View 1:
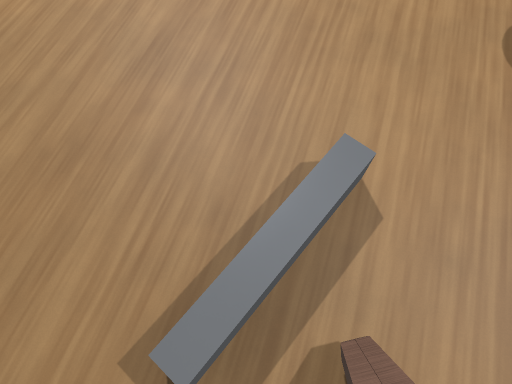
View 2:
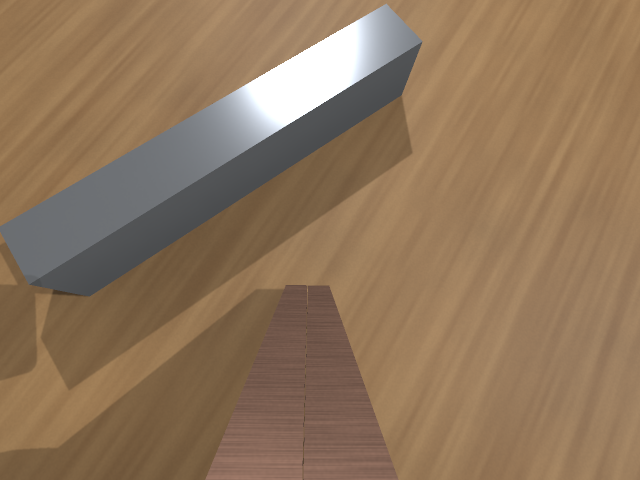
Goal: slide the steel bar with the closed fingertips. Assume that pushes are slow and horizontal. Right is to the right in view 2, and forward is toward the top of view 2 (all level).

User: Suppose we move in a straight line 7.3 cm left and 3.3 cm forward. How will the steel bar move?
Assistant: It slides, and turns clockwise by about 20° (seen from above).

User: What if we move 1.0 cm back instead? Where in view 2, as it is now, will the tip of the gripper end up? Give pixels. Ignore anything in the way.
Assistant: [307, 325]
